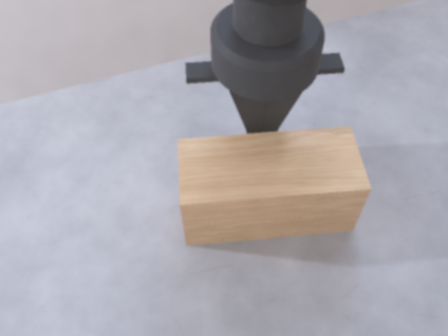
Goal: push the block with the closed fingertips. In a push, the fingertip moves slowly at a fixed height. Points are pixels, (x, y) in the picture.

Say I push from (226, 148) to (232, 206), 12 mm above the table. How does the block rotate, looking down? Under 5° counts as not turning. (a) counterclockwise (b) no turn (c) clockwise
a
